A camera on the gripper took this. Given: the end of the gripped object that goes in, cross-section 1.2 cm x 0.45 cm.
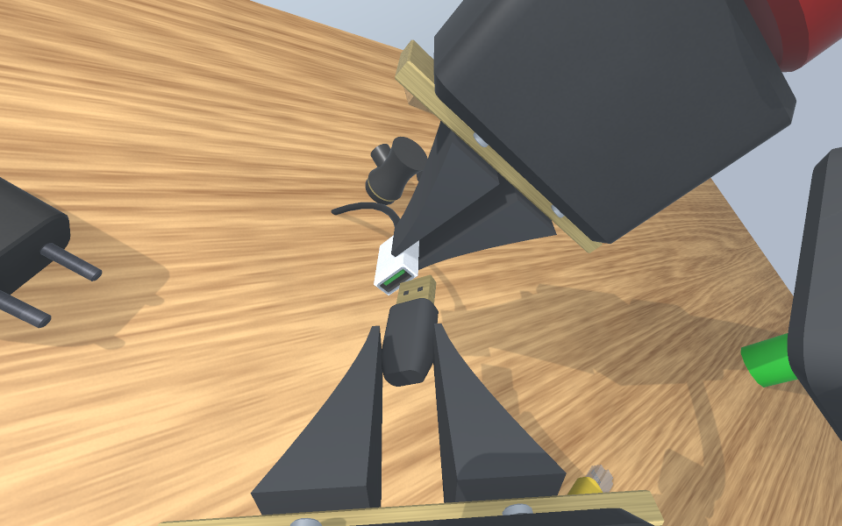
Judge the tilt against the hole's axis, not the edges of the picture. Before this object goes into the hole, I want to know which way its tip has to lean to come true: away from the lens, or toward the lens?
Away from the lens
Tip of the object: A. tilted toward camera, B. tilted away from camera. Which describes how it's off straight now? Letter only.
A
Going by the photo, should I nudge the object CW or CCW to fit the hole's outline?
Nudge it 16° CCW.
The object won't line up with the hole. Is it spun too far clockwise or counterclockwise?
It's spun 16° too far clockwise.
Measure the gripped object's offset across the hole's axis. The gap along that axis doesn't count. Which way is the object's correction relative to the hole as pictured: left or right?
Left
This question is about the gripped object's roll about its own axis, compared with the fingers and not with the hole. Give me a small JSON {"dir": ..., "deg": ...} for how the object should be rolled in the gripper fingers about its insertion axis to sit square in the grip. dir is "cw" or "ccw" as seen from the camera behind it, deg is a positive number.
{"dir": "cw", "deg": 28}
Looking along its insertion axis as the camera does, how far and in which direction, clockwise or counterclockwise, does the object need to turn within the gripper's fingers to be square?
It needs to turn 28° clockwise in the fingers.
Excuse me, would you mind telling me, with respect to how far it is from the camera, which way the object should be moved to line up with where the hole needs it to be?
Farther from the camera
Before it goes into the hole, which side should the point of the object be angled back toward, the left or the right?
It should be angled back toward the left.
